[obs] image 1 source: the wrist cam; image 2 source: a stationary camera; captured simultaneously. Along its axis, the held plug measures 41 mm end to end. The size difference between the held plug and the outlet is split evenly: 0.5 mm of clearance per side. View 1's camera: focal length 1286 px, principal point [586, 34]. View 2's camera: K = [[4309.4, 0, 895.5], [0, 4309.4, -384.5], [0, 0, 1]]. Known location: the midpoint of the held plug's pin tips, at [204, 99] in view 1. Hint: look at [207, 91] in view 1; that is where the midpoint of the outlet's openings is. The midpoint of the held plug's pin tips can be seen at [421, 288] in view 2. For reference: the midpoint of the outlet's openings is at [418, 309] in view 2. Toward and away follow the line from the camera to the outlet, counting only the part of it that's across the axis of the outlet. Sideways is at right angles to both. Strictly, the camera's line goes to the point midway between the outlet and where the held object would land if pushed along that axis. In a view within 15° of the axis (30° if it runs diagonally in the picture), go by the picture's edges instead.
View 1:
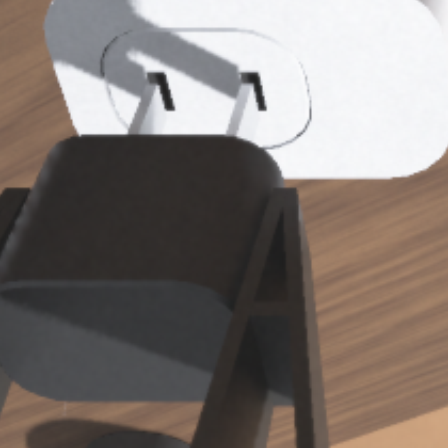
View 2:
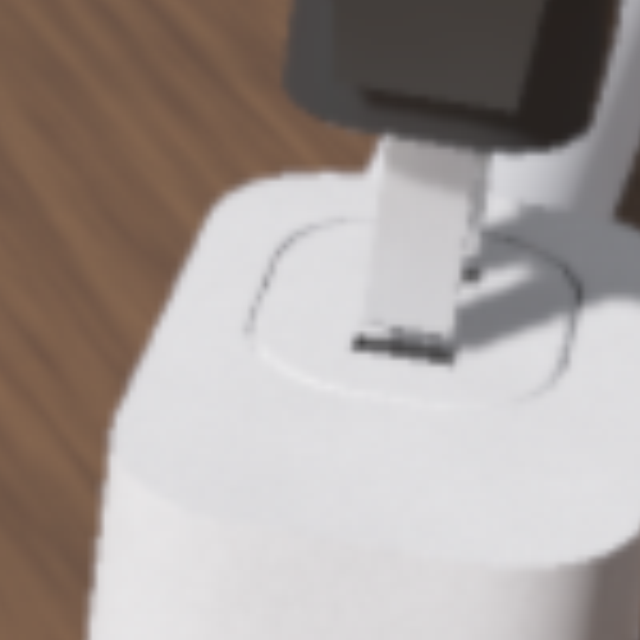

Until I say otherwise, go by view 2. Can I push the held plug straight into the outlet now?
Yes. It's lined up and straight, so guide it straight in.
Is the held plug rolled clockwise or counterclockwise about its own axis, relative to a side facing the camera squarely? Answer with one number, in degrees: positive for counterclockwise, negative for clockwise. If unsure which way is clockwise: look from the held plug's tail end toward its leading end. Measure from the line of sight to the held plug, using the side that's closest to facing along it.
-5
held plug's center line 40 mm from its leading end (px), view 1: [122, 338]
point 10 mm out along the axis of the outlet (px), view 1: [189, 142]
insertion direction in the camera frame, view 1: [0.00, -0.63, 0.78]
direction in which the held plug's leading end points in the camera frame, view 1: [0.00, -0.63, 0.78]
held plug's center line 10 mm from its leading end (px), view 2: [439, 160]
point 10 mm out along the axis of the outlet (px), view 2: [436, 182]
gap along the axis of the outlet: 2 mm
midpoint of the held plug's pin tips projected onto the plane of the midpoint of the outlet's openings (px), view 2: [418, 309]
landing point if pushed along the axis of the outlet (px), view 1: [207, 91]
